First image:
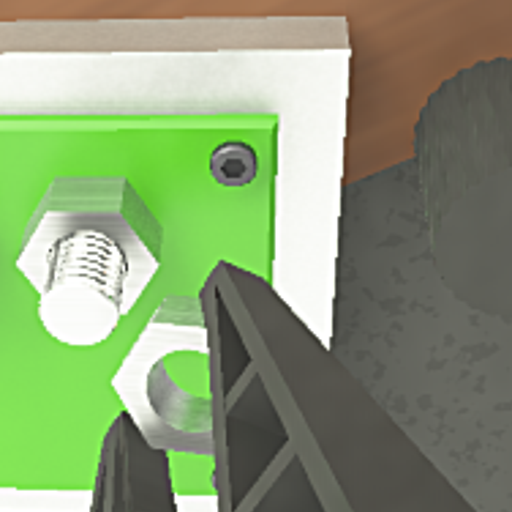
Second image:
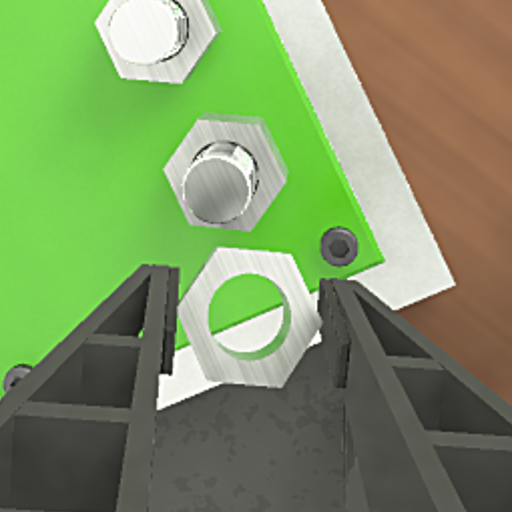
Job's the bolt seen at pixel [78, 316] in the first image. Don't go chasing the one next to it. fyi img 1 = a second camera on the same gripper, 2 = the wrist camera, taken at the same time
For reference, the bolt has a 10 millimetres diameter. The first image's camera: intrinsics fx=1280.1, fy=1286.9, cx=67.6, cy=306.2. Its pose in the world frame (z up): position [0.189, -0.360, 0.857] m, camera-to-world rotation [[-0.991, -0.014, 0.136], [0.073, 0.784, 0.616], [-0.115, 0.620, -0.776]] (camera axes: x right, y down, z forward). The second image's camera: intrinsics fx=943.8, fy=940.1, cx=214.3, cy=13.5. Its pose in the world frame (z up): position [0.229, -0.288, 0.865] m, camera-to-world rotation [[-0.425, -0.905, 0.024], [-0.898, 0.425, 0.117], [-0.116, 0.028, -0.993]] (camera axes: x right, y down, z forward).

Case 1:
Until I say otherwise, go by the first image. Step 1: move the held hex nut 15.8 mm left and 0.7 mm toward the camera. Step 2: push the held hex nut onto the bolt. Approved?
Not yet. Tilt the held hex nut's rear end 11° right and 13° away from the camera, pivoting on its leading end. Then make that move, and guide it straight on.
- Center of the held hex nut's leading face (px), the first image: (205, 358)
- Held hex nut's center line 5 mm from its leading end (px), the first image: (196, 377)
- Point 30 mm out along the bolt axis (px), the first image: (46, 497)
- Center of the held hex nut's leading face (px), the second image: (244, 311)
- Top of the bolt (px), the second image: (216, 190)
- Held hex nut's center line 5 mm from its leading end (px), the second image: (247, 314)
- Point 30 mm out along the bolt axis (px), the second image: (184, 250)
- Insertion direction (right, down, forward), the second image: [0.12, -0.03, 0.99]
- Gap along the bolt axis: 4.5 mm
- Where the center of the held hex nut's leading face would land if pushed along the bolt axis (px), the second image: (247, 299)
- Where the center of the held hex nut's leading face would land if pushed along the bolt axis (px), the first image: (206, 334)
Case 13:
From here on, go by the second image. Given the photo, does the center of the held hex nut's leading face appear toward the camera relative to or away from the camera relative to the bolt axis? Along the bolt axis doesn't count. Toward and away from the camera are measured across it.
Away
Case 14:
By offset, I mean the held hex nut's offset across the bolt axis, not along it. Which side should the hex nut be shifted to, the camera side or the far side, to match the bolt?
The camera side, 12.8 mm.
